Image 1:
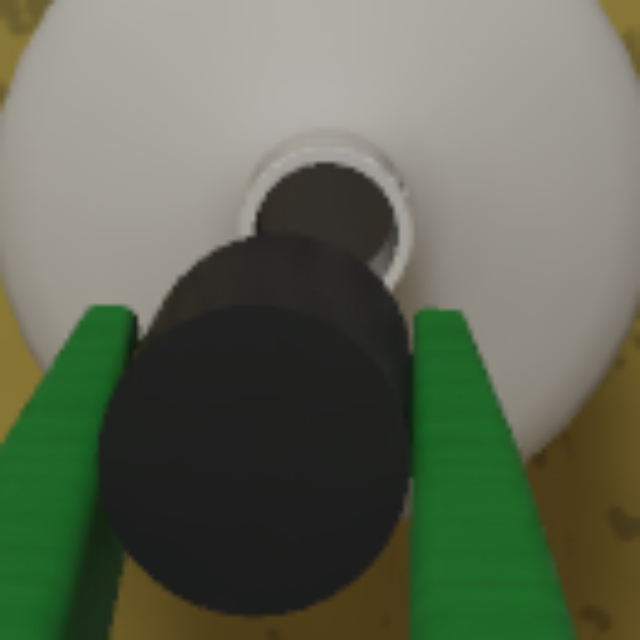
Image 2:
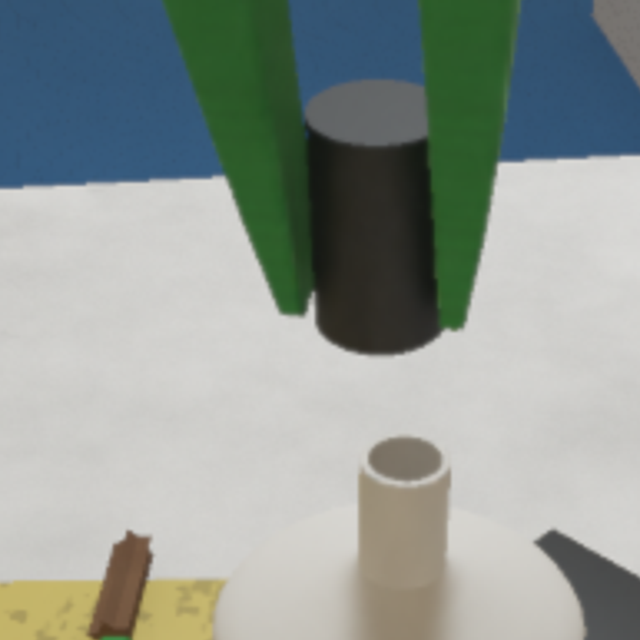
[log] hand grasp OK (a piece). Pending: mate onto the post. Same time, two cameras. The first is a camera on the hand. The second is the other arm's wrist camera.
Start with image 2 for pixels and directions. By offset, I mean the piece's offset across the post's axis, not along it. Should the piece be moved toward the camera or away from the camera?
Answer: away from the camera
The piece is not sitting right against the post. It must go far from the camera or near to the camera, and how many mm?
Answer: Far from the camera, by 5 mm.
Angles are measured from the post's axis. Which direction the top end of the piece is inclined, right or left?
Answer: It is inclined to the left.
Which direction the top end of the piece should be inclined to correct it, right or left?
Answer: It should be inclined to the right.
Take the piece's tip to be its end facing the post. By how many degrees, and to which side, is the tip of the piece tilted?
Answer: 2.0° to the right
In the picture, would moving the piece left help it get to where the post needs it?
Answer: No
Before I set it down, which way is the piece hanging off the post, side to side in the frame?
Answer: Left
